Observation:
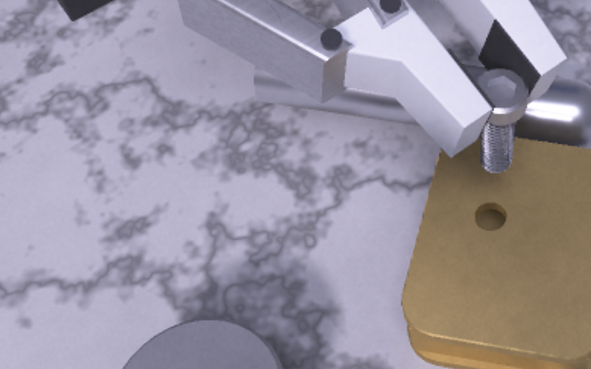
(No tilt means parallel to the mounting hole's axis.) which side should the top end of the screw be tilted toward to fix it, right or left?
left

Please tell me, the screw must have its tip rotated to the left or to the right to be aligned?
To the right.

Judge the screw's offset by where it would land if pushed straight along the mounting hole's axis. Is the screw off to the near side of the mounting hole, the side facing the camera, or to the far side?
far

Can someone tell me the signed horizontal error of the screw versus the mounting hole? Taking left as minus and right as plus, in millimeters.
+2 mm

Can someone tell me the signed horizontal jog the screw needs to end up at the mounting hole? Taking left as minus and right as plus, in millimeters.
-2 mm
